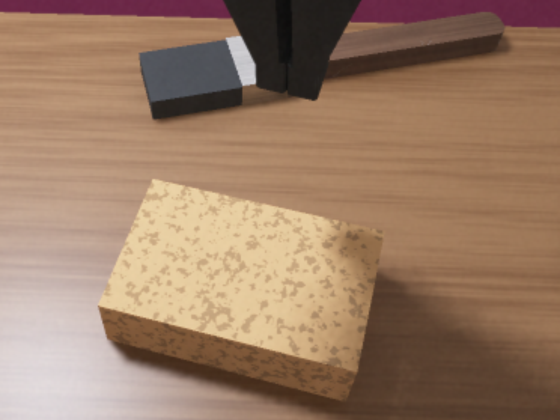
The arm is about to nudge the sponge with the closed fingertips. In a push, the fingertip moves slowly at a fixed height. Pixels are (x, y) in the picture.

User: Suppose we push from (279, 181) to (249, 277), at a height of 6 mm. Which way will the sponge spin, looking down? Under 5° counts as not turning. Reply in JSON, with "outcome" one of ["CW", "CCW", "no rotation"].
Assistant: {"outcome": "no rotation"}
